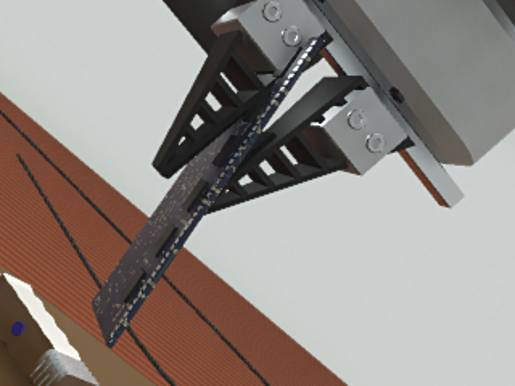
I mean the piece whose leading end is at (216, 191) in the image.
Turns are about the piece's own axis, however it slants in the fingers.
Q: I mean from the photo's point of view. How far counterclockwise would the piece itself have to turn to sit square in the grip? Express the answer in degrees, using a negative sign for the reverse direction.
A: -15
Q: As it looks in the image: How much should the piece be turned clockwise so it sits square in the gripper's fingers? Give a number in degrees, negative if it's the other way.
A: 15
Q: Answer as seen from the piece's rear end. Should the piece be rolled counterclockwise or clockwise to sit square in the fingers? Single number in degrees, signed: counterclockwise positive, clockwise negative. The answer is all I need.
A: 15
